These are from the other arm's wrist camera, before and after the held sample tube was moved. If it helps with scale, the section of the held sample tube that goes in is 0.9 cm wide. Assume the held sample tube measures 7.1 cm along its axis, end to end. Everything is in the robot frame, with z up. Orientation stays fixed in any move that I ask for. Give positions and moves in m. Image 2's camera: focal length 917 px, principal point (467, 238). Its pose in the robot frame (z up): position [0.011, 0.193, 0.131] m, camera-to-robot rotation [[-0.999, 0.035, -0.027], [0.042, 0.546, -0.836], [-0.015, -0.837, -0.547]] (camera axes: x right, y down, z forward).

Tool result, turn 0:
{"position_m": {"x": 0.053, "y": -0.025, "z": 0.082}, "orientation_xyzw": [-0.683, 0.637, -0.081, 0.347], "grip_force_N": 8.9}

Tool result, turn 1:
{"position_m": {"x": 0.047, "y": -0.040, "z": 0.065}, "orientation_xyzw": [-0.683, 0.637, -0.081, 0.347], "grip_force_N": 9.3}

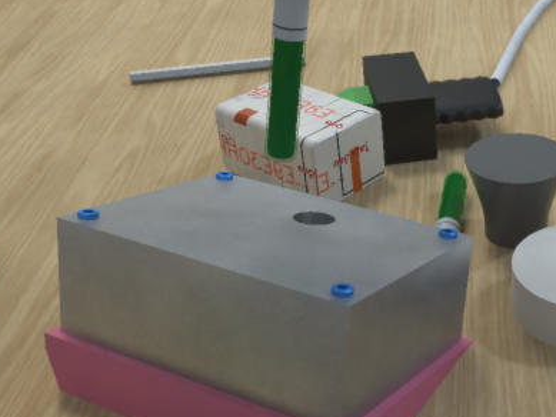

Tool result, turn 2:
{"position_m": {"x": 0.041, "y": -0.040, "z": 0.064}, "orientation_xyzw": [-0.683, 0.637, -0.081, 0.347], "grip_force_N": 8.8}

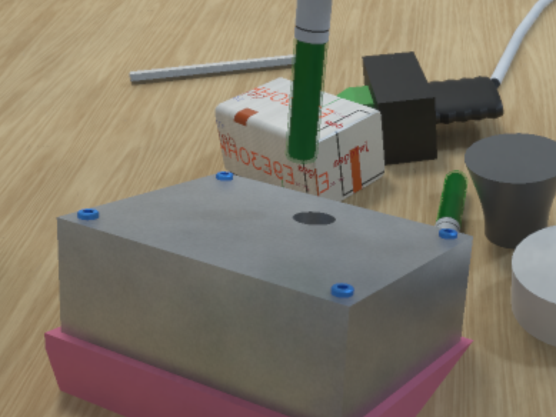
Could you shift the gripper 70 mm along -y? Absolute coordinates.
{"x": 0.041, "y": -0.110, "z": 0.064}

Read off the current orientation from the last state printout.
[-0.683, 0.637, -0.081, 0.347]

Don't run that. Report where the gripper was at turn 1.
{"x": 0.047, "y": -0.040, "z": 0.065}
